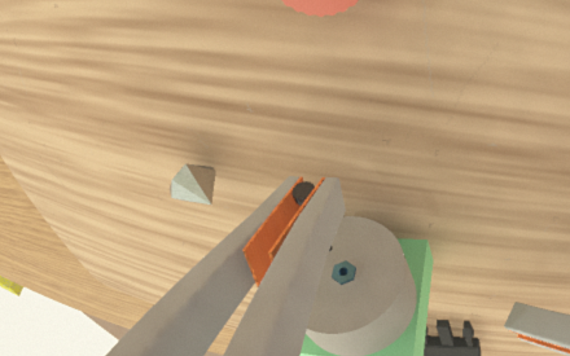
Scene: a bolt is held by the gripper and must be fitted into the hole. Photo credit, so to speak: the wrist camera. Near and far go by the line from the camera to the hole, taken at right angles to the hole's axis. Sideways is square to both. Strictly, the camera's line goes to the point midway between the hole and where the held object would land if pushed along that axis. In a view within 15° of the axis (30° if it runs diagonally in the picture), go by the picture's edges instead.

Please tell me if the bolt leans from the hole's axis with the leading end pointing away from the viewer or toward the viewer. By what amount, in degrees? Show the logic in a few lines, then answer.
If it were straight, the bolt would be seen about 39° from end-on
It's seen about 41° from end-on
Its back end leans 41 - 39 = 2° away from the viewer, so its leading end points toward the viewer
So: 2 degrees toward
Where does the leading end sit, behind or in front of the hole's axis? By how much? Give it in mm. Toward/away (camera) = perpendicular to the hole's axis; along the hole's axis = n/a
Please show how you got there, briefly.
Leading end at (328, 248), hole at (343, 271)
Gap along the axis ≈ 8.1 mm
Pushed straight in, it lands at (335, 261)
Its miss has a component of 12.4 px away from the viewer
Scale that way ≈ 2.38 px/mm
Offset = 12.4 / 2.38 = 5.2 mm
So: 5.2 mm behind
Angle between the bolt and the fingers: 75 degrees
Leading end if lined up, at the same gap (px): (335, 258)
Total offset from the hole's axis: 5.2 mm
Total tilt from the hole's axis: 4 degrees
